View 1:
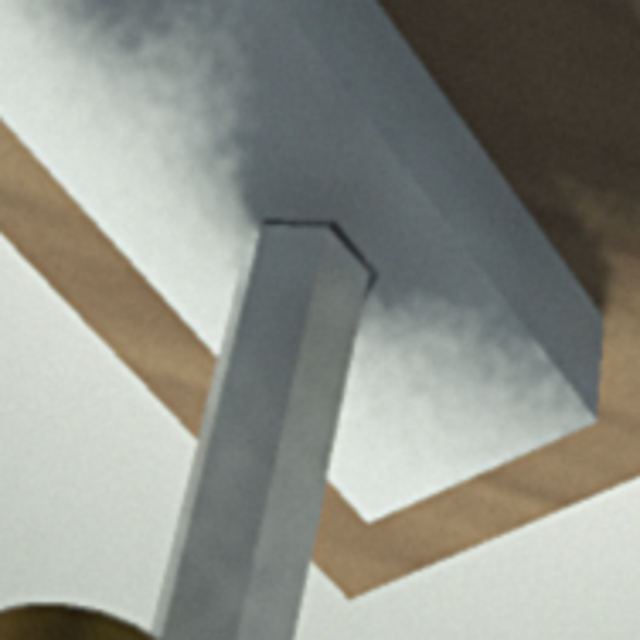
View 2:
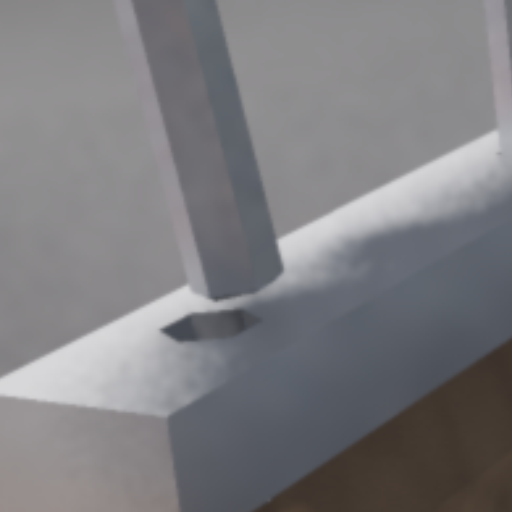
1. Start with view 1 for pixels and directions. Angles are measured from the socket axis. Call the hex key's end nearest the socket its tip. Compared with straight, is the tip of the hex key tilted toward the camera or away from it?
The tip is tilted 7° toward the camera.
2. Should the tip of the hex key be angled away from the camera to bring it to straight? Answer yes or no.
yes
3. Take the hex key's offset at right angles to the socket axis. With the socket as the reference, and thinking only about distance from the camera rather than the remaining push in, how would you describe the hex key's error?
Closer to the camera than the target
